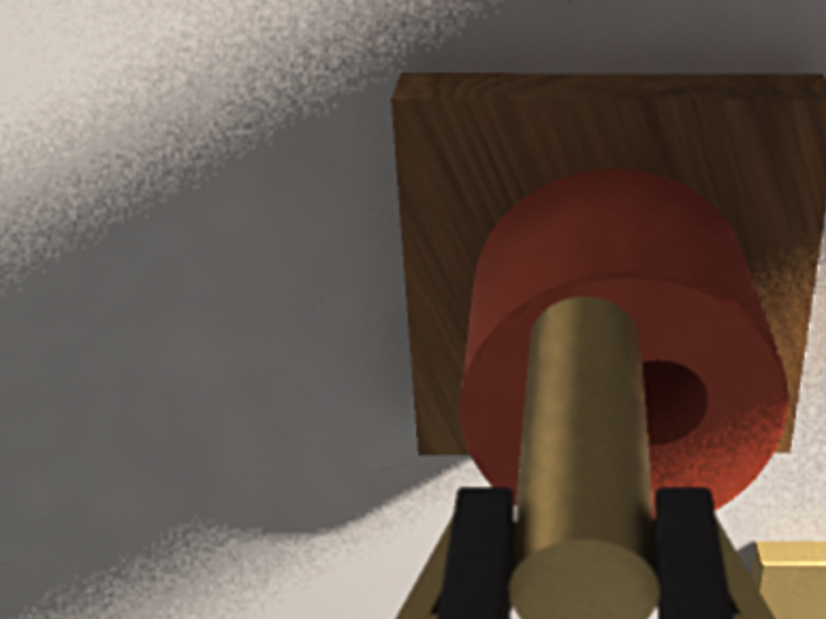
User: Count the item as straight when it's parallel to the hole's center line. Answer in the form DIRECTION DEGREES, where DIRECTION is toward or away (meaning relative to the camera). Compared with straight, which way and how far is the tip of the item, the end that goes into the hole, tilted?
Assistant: toward 2

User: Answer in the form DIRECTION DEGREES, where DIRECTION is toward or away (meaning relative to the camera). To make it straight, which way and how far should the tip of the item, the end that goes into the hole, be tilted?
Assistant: away 2

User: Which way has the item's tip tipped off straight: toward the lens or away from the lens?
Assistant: Toward the lens, by 2°.

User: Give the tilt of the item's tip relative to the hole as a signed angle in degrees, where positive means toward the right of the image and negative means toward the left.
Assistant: +2°

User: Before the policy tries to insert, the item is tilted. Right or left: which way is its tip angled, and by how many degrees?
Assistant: Right, 2 degrees

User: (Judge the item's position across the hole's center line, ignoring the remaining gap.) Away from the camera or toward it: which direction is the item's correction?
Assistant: Away from the camera.

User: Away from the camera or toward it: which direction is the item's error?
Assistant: Toward the camera.

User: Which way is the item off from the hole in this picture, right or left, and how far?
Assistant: Left, 9.2 mm

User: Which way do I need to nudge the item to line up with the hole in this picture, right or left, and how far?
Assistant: Right, 9.2 mm
